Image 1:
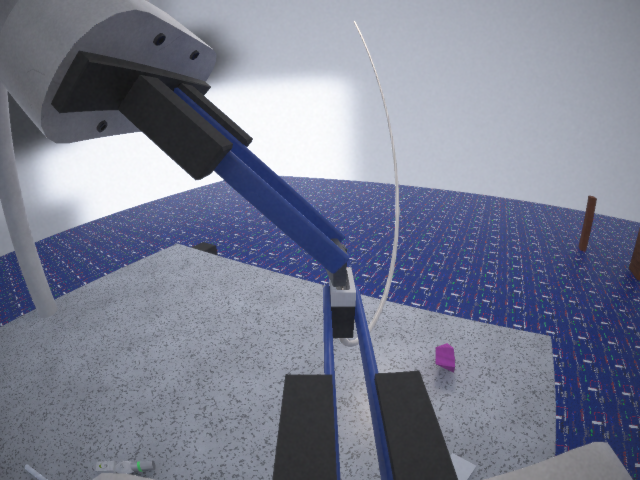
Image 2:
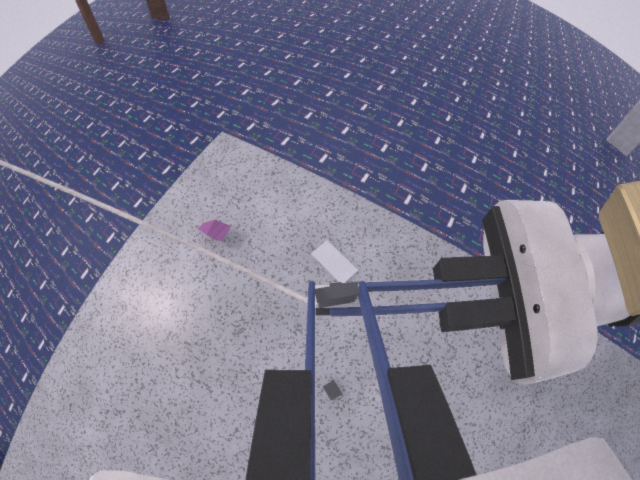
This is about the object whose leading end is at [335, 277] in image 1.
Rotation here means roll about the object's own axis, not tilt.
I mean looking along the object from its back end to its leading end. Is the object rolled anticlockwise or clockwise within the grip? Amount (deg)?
anticlockwise, 10 degrees
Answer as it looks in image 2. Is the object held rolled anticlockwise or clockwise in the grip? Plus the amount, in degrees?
anticlockwise, 10 degrees
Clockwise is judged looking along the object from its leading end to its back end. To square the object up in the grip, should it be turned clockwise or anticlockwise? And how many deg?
anticlockwise, 10 degrees
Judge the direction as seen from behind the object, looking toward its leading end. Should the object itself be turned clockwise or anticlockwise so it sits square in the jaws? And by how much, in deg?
clockwise, 10 degrees
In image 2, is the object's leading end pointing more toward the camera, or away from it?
away
